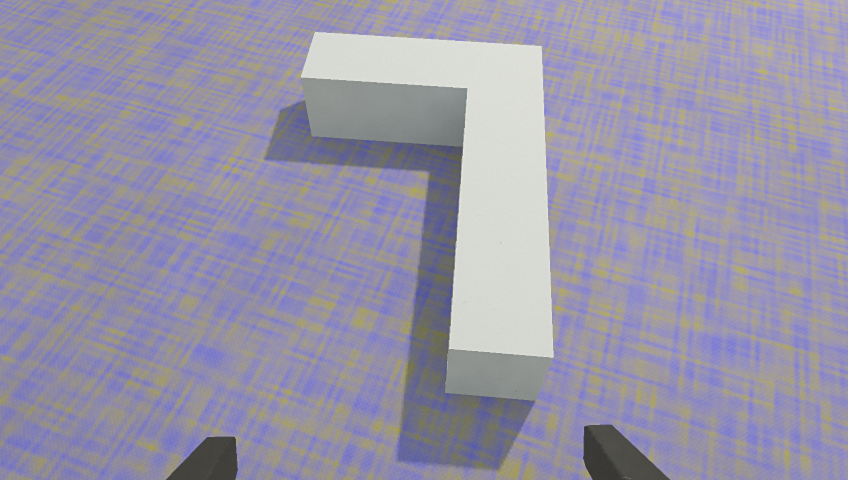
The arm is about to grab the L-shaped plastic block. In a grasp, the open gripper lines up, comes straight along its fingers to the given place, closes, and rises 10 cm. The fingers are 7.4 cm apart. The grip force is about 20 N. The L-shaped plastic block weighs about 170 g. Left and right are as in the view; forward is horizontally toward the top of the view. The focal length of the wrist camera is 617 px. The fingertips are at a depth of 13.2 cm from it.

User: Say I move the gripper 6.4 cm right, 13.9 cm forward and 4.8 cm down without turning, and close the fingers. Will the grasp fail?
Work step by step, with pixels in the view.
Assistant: Open fingertips: (482, 147) and (662, 143)
Their height above the table: 0.8 cm
Way in: a finger hits the L-shaped plastic block at (495, 158).
Answer: Yes

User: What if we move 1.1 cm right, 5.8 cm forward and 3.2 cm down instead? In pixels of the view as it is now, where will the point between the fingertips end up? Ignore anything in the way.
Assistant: (450, 292)

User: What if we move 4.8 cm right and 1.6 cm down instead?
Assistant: (616, 470)
